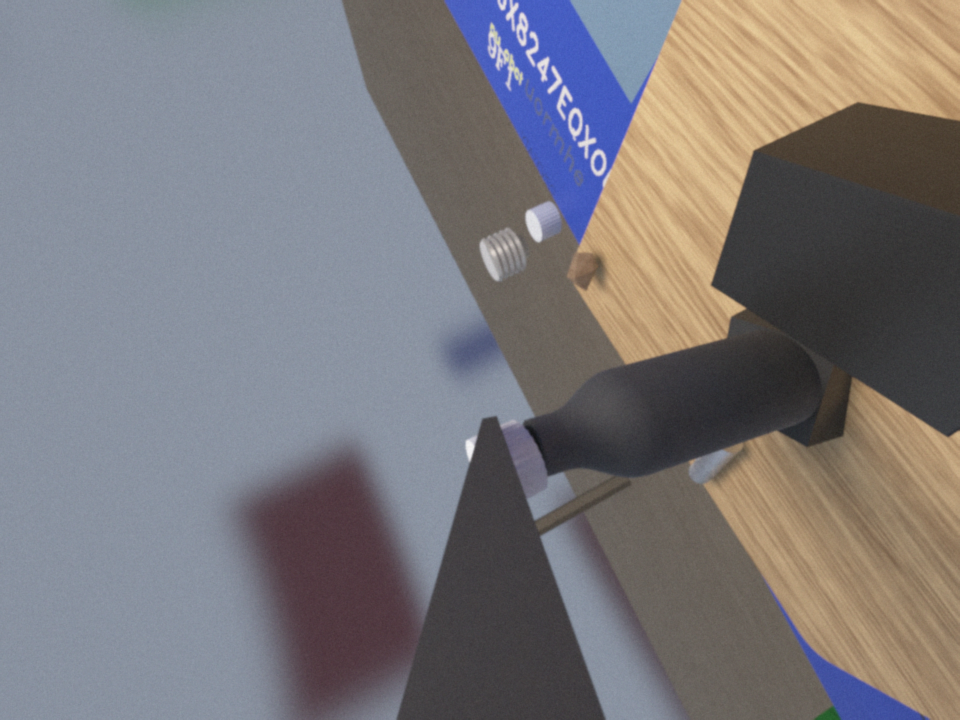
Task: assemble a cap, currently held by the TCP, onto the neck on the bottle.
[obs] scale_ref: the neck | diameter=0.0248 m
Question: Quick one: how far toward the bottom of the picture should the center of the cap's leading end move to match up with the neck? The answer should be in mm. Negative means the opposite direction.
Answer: -1.5
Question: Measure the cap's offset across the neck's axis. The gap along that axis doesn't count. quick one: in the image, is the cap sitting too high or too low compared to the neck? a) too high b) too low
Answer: b
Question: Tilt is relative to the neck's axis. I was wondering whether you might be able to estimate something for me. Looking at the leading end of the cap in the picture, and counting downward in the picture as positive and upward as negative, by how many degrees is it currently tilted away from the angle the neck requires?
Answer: -8°
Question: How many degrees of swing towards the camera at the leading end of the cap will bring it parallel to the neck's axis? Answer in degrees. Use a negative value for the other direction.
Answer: +2
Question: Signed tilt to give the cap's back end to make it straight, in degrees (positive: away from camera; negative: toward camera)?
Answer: +2°
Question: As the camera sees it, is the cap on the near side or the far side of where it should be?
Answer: the near side
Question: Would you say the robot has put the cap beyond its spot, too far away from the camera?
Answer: No
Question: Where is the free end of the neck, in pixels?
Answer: (533, 448)
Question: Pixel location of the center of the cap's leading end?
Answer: (527, 454)
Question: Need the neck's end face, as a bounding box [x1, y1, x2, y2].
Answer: [521, 421, 545, 477]
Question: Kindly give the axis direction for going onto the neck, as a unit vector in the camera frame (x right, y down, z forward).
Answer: [0.95, -0.22, 0.23]
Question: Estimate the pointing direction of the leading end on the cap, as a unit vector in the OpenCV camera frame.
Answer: [0.90, -0.33, 0.29]
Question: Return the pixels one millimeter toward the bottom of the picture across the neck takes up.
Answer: 2.5
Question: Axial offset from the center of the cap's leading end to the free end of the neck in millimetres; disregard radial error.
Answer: 3.9 mm
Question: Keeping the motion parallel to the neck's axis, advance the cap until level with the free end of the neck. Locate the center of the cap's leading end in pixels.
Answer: (536, 451)
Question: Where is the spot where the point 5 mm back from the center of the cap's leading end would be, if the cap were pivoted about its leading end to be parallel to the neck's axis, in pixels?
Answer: (516, 458)
